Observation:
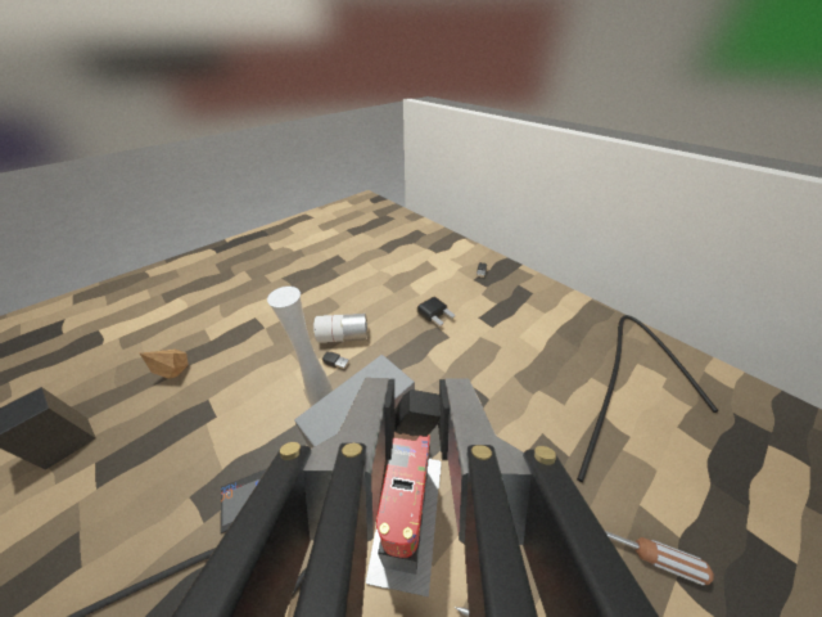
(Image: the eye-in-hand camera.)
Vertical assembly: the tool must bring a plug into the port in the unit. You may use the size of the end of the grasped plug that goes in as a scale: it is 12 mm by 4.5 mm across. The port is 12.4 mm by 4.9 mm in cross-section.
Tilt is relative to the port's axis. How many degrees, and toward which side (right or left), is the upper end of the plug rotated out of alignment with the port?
17.0° to the right

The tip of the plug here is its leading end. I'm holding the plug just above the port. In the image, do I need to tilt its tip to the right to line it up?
Yes

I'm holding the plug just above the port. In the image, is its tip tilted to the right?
No

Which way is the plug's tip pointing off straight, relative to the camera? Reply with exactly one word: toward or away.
away

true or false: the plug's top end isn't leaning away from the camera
true

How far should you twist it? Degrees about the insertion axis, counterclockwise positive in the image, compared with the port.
-8.1

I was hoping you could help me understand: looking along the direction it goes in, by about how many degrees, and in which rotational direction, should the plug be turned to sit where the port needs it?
8.1° clockwise

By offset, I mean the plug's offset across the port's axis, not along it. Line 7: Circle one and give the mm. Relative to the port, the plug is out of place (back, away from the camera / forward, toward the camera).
Forward, toward the camera, 3.5 mm

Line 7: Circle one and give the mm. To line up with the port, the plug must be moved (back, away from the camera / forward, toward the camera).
Back, away from the camera, 3.5 mm

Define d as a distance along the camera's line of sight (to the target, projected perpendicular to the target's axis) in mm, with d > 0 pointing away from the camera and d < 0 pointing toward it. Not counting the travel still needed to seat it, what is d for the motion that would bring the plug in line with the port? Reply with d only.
3.5

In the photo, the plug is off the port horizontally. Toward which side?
The right side
